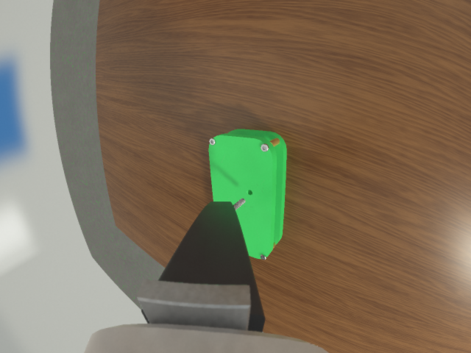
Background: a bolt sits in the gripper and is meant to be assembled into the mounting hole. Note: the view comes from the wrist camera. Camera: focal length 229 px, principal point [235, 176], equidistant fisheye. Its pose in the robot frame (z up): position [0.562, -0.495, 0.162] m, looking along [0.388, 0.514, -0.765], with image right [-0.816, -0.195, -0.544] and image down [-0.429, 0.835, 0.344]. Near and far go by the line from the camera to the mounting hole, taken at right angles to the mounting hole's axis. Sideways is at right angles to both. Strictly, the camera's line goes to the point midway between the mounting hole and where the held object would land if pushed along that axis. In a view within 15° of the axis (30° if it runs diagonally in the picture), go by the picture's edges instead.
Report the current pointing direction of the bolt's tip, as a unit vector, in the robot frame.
[0.00, 0.00, -1.00]
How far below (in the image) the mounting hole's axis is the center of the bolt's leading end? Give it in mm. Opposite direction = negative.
1.5
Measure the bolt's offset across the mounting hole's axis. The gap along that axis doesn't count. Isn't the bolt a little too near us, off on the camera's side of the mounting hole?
No
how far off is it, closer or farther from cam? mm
farther, 1.7 mm
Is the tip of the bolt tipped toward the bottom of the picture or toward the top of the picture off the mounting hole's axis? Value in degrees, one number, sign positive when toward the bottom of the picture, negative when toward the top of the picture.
0
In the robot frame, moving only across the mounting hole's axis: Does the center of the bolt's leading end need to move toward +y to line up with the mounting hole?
no
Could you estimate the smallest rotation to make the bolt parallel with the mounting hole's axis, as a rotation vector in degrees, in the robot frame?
[0, 0, 0]
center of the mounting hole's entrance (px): [249, 192]
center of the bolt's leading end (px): [243, 200]
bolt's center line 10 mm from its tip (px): [235, 206]
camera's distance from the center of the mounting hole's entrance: 17.5 cm
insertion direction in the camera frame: [0.54, -0.34, 0.77]
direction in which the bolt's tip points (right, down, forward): [0.54, -0.34, 0.77]
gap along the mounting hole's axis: 9.5 mm
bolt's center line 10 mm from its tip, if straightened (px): [235, 206]
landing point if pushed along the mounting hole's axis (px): [249, 195]
